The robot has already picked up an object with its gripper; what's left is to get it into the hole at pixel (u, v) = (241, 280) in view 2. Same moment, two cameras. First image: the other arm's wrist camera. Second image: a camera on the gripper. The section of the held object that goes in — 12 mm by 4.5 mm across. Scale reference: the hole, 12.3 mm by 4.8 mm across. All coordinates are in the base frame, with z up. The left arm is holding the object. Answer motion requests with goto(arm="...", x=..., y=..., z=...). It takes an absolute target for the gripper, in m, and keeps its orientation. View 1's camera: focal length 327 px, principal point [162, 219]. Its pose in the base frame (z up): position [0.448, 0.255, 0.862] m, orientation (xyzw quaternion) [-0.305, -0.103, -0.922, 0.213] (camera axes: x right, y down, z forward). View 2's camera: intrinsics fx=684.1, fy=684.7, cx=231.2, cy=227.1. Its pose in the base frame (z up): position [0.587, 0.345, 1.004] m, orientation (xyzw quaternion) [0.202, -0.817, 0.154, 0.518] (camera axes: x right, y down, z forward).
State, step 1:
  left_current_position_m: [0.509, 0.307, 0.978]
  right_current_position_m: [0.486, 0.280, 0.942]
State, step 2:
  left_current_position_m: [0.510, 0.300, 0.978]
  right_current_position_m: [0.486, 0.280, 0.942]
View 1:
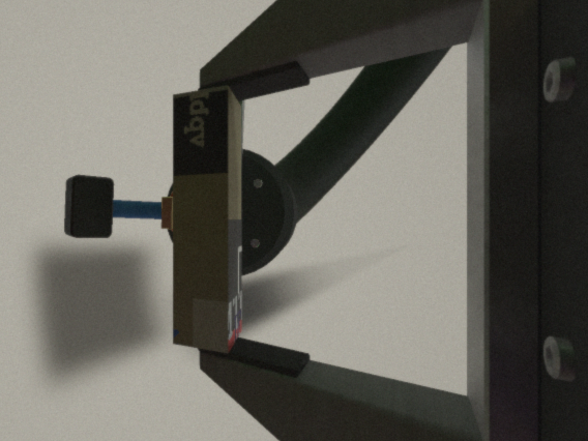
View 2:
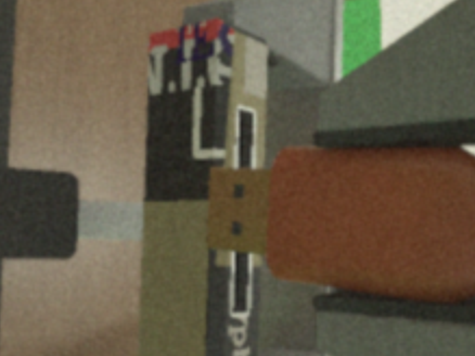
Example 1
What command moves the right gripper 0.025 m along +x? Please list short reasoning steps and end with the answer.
Now at [0.486, 0.280, 0.942]
Move by [0.025, 0.000, 0.000]
x: 0.486 + 0.025 = 0.511
y: 0.280 + 0.000 = 0.280
z: 0.942 + 0.000 = 0.942
Answer: goto(arm="right", x=0.511, y=0.280, z=0.942)
